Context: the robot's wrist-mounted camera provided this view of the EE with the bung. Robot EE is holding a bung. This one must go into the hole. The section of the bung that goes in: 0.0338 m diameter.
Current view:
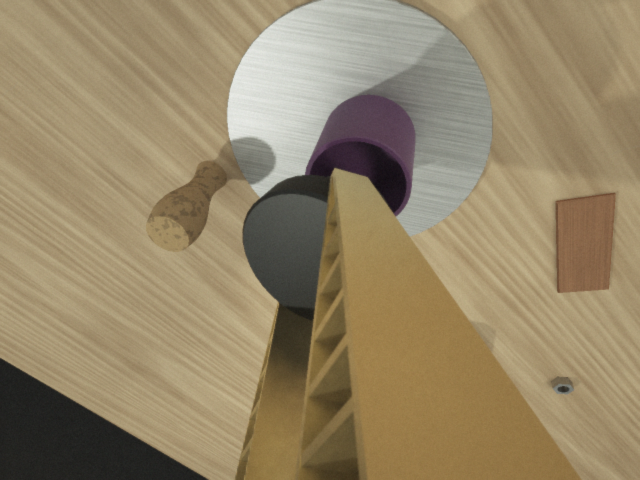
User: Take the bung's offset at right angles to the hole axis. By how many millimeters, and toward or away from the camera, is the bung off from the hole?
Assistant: 5.1 mm away from the camera.

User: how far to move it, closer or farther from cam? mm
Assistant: closer, 5.1 mm

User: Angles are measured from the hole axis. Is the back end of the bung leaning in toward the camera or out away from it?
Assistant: toward

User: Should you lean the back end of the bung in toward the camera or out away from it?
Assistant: away

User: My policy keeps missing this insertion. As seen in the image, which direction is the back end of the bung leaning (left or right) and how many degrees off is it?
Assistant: Left, 14 degrees

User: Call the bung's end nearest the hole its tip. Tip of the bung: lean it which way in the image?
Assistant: Left

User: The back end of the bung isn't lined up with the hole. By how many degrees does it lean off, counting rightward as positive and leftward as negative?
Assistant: -14°
